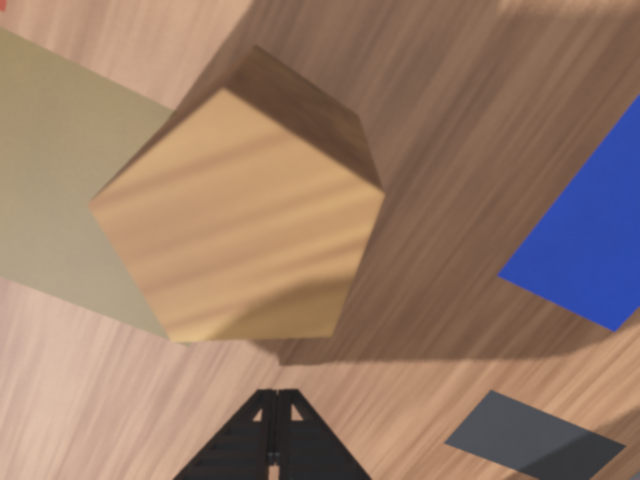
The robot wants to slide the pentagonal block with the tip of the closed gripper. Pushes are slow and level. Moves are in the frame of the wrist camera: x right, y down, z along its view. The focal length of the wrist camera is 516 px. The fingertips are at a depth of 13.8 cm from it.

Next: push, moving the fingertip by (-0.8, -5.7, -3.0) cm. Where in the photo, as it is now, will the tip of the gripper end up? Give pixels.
(229, 167)

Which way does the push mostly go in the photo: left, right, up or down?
up

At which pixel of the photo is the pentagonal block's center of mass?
(255, 185)

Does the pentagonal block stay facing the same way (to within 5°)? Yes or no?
No
